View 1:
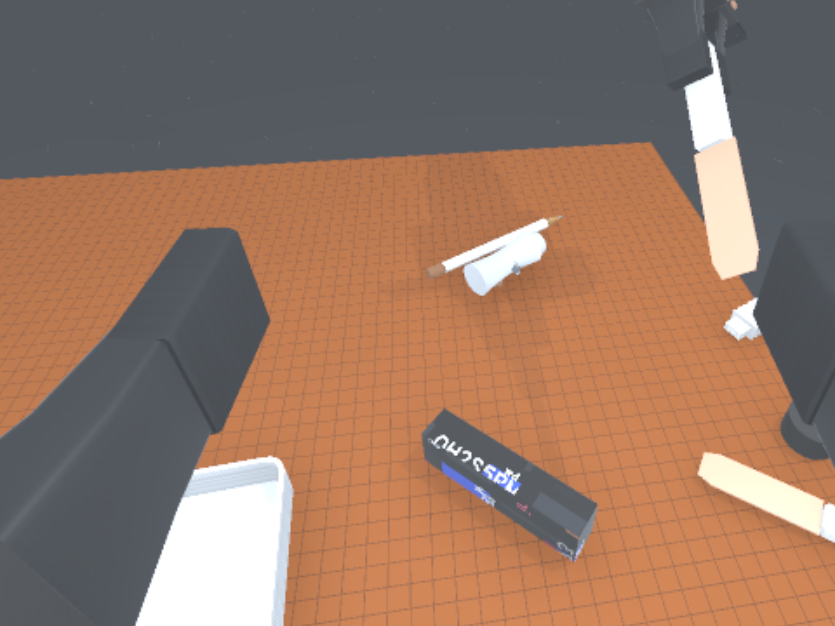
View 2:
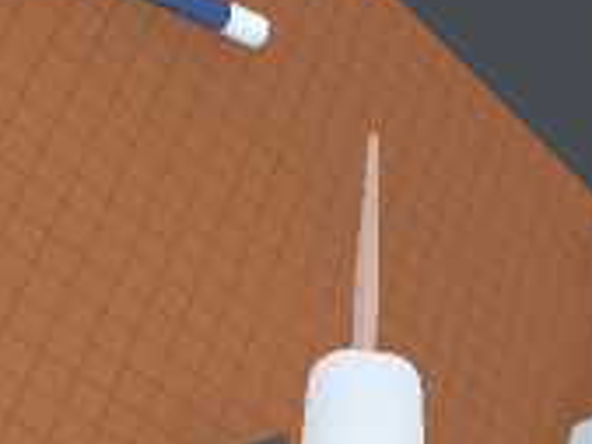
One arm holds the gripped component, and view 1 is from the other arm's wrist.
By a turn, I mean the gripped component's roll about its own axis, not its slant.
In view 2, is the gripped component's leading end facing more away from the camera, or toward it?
Away
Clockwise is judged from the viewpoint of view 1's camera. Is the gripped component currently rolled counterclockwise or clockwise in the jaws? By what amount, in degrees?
5.6 deg counterclockwise
